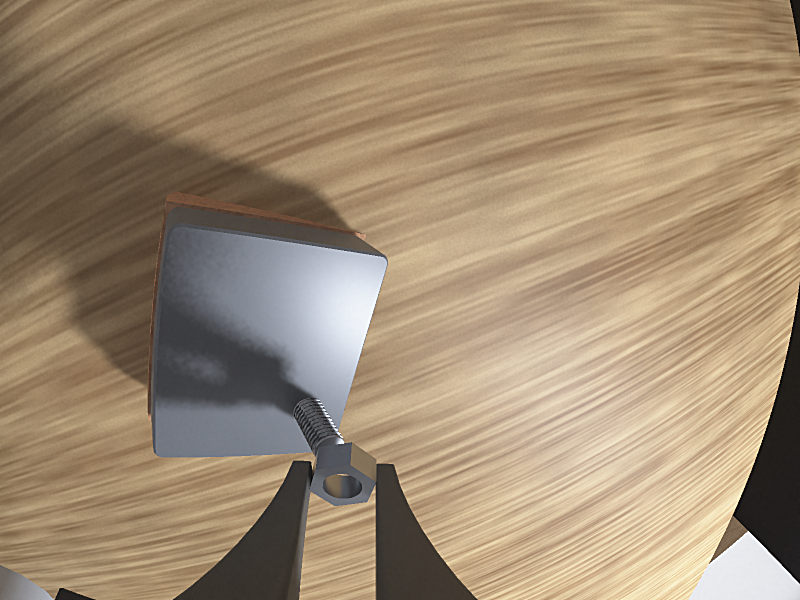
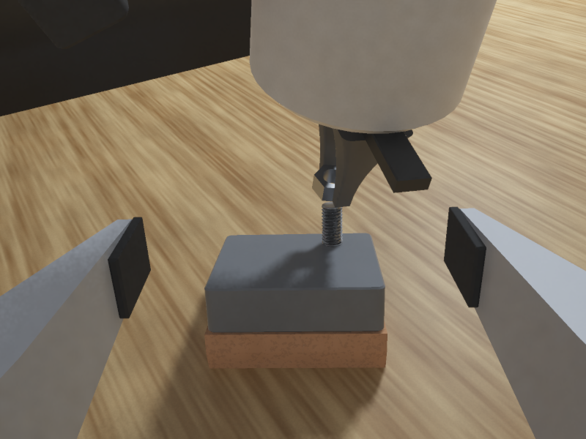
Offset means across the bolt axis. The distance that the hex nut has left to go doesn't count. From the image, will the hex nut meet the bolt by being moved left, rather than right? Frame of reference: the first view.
Yes
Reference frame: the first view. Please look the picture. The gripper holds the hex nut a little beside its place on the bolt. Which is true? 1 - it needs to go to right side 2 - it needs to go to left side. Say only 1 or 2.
2
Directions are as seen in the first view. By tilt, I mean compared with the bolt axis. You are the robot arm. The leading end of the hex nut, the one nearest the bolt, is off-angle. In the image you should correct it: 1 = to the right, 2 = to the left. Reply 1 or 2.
2
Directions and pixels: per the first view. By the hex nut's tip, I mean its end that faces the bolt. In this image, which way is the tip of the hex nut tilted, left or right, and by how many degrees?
Right, 25.5 degrees
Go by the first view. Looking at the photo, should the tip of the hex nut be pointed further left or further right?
It should be pointed further left.
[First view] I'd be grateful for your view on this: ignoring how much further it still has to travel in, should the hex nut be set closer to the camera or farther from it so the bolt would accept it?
closer
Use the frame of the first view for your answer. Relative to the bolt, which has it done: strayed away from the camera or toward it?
away
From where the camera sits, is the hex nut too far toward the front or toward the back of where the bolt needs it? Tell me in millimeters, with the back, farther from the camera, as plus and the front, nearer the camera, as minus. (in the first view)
+0.8 mm
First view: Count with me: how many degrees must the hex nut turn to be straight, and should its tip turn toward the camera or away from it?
8.5 degrees, toward the camera.
